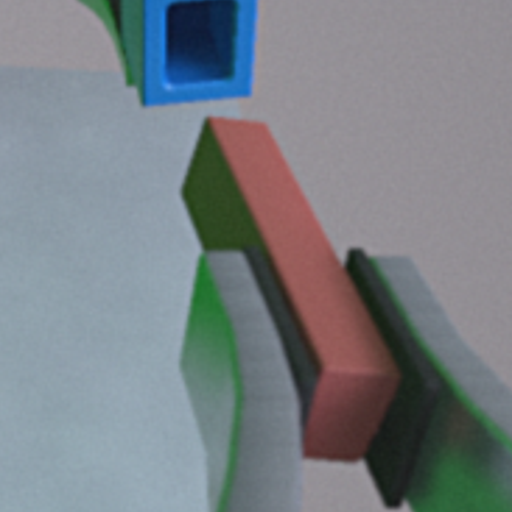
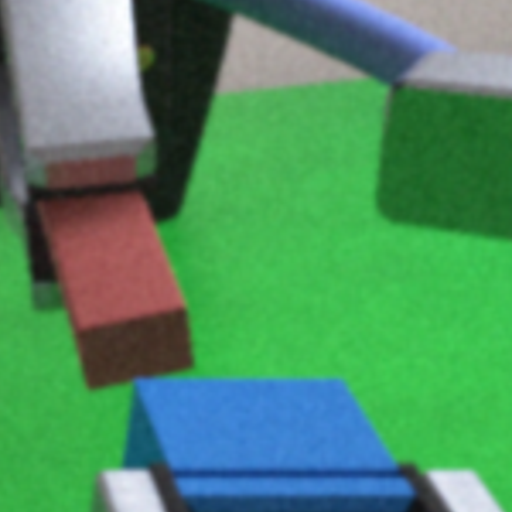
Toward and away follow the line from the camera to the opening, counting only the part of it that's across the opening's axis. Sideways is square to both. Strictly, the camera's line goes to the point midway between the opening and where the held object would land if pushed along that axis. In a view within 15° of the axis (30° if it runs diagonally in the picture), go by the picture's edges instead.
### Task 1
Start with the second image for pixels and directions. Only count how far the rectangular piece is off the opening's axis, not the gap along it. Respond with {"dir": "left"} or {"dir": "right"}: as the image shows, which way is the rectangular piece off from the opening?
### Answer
{"dir": "left"}

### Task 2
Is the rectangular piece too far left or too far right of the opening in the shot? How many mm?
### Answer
Left, 4 mm

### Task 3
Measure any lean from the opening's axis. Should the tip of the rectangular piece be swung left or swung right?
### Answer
It should be swung right.
